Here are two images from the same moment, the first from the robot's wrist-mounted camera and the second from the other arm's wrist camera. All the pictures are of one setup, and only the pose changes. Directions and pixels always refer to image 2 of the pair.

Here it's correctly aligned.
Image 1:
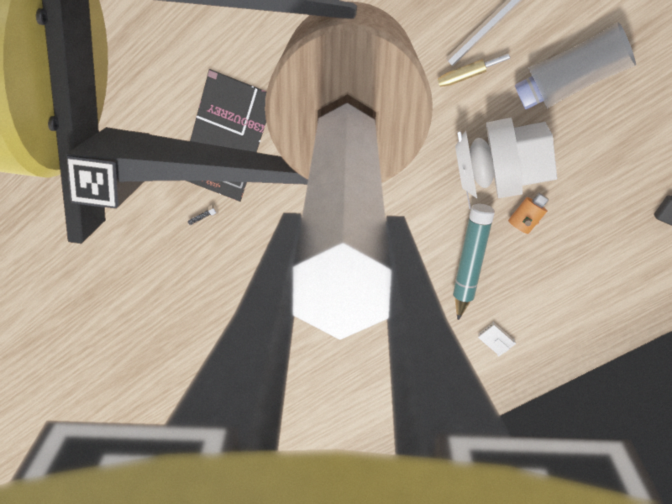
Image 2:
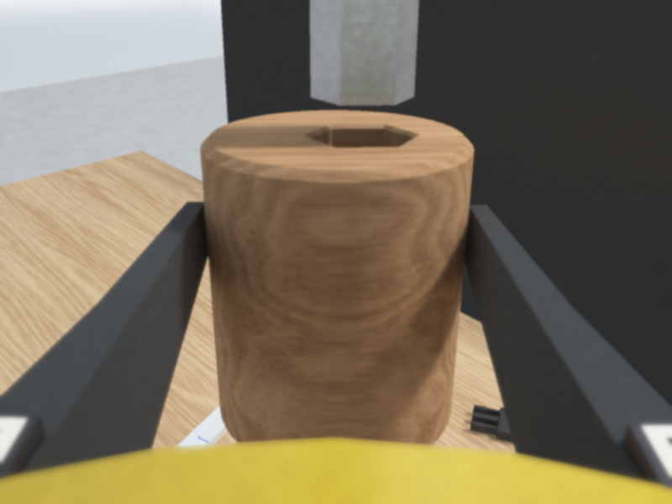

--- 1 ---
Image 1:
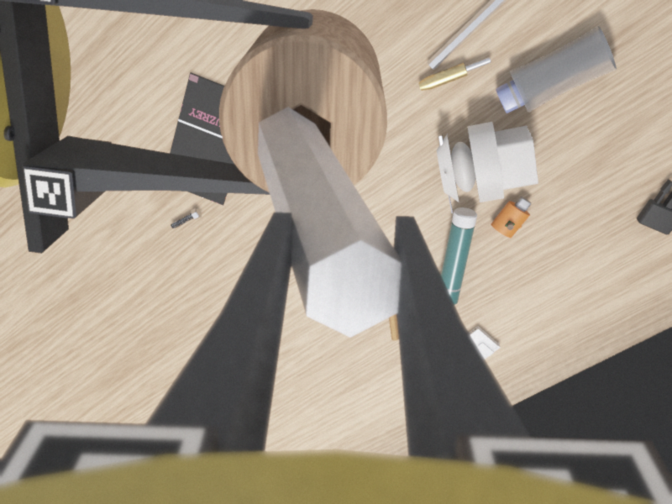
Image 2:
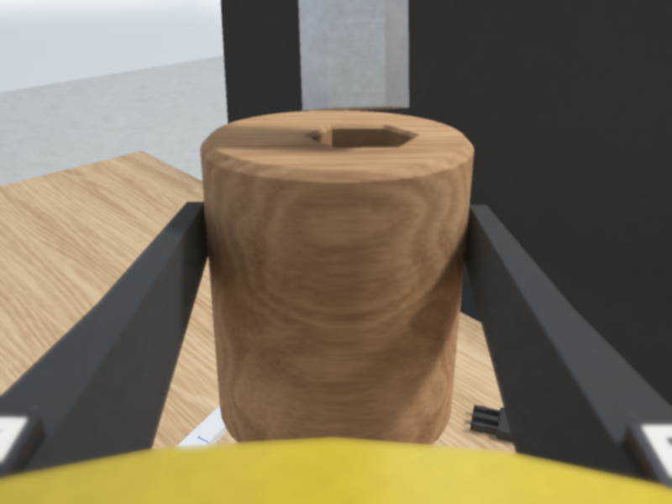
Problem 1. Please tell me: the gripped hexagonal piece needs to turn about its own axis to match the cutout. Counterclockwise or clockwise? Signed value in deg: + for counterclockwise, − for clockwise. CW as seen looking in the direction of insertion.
3

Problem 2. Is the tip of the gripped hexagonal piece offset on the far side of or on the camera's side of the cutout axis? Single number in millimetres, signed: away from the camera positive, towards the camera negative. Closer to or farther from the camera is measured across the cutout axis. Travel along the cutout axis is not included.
-4

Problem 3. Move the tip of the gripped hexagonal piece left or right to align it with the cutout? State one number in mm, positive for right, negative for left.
1
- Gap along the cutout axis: 6 mm

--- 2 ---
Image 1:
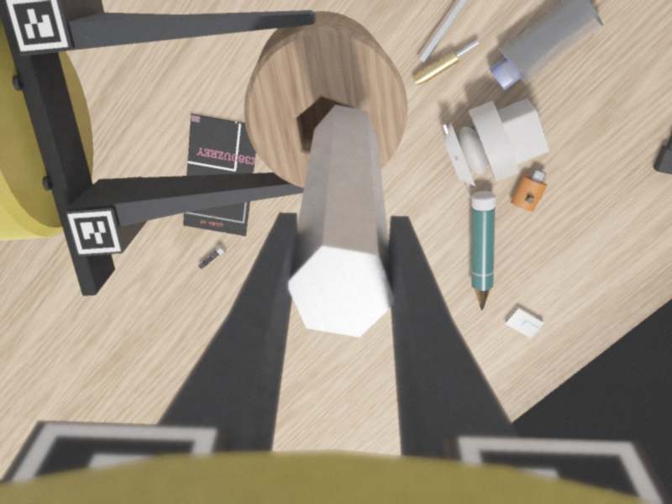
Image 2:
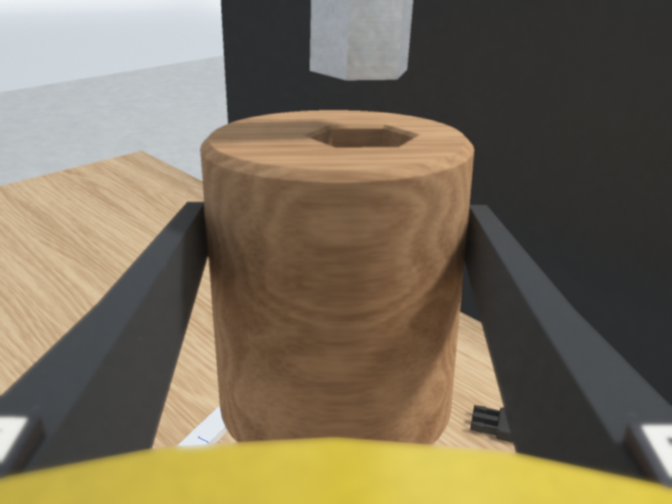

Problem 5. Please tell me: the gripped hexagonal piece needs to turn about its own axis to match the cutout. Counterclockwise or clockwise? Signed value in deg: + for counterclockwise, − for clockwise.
-10

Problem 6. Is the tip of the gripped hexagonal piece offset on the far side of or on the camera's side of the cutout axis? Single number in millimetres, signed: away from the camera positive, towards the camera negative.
5

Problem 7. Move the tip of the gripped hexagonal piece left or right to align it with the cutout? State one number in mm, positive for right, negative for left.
1
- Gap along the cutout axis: 11 mm
